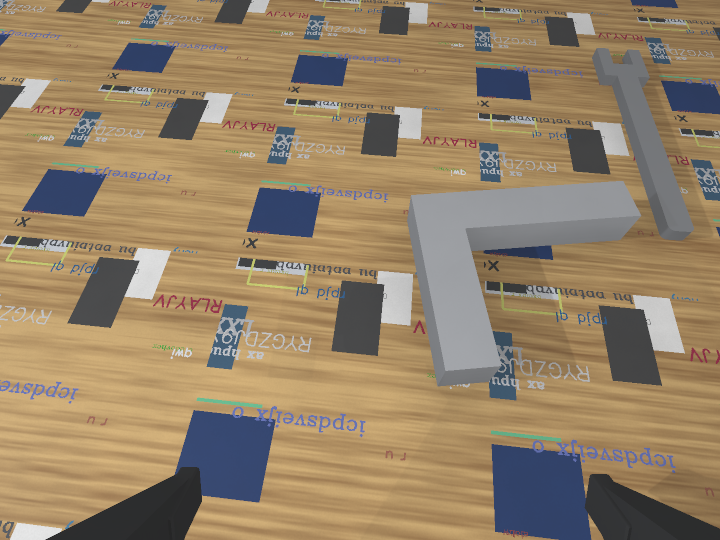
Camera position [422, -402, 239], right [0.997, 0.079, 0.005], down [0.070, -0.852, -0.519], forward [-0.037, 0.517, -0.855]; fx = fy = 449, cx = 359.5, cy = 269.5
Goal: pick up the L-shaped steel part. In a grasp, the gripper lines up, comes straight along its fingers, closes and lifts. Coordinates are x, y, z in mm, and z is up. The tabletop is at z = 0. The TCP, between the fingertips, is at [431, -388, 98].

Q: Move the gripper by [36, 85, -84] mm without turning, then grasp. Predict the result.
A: It swings in the fingers, since they grip too far from its center of mass.
